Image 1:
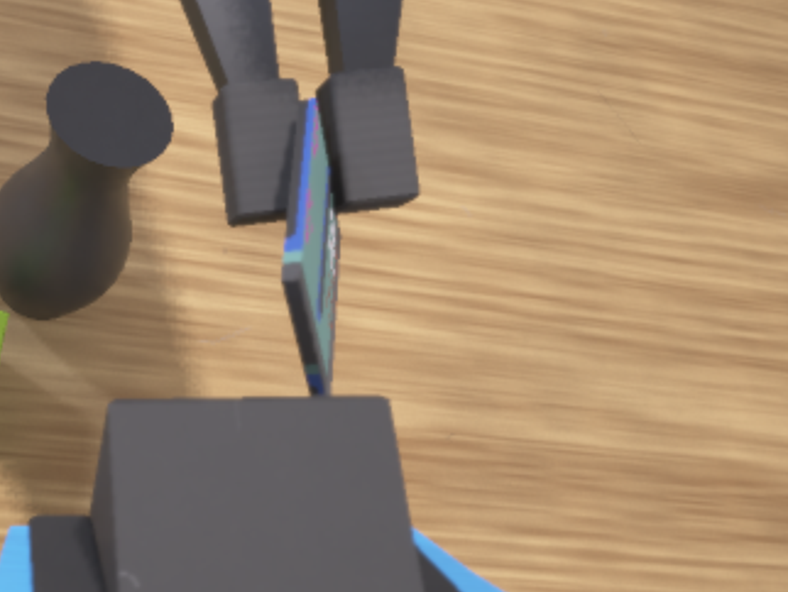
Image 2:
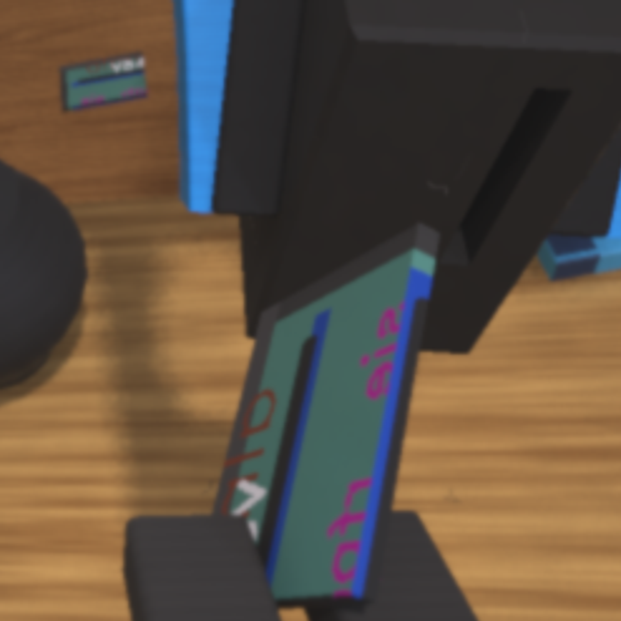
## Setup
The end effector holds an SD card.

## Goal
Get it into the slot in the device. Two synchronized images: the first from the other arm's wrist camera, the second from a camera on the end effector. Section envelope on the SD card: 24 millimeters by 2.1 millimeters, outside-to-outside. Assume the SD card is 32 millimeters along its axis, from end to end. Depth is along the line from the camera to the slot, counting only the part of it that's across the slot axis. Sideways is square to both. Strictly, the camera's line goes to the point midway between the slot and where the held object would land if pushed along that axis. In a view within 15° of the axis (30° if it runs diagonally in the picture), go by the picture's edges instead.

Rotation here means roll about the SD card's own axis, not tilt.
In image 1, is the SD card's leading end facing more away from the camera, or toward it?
toward
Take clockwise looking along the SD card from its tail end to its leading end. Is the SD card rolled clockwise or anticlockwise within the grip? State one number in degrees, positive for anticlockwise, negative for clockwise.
-19
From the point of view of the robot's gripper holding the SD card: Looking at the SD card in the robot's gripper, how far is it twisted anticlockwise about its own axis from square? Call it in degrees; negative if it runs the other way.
-19
